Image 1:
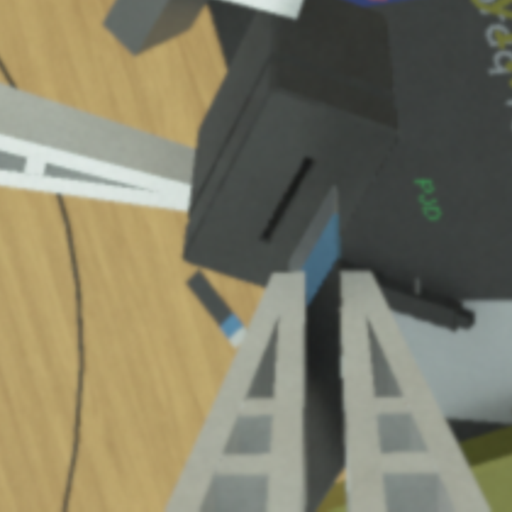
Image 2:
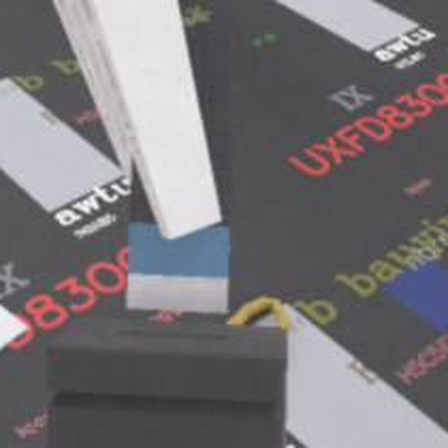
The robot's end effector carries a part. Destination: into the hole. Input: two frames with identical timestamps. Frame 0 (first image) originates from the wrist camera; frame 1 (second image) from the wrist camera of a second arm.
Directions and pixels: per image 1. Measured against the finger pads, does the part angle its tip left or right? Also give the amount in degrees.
Left, 0.6°
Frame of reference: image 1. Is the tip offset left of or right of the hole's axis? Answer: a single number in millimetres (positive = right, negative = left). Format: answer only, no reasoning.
+2.6
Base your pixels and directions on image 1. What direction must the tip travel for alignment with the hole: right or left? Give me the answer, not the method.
Left
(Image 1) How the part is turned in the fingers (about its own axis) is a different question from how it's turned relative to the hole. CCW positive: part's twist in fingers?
-24.5°
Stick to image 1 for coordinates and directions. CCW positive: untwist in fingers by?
+24.5°
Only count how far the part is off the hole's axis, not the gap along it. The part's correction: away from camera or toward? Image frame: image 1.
Toward the camera.
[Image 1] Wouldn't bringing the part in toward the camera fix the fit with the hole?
Yes
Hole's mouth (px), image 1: (287, 201)
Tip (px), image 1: (312, 224)
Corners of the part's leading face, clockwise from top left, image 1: (332, 185), (336, 186), (292, 262), (288, 261)
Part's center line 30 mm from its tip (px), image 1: (319, 484)
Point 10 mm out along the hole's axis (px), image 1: (285, 270)
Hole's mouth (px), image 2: (172, 335)
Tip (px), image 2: (176, 310)
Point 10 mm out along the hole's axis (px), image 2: (173, 247)
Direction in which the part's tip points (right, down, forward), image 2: [-0.03, 1.00, 0.04]
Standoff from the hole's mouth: 2.3 mm
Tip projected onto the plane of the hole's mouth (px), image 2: (176, 329)
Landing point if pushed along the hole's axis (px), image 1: (312, 210)
